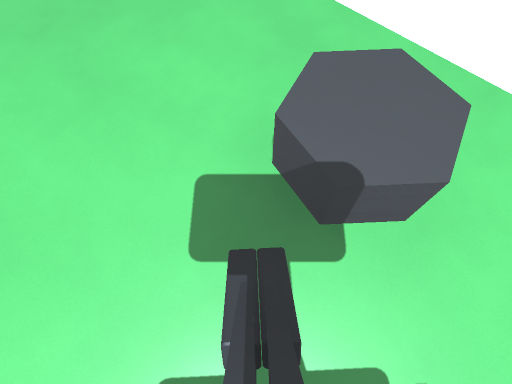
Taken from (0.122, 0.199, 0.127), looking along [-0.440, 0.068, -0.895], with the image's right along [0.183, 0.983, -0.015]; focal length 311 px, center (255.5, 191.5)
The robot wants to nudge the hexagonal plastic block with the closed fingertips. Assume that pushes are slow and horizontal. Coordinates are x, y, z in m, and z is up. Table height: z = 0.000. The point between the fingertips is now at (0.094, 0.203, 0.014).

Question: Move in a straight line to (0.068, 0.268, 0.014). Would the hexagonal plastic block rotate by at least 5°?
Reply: Yes.

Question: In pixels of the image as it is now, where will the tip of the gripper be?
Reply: (398, 169)

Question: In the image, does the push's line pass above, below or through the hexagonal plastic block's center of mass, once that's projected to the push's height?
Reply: Below it
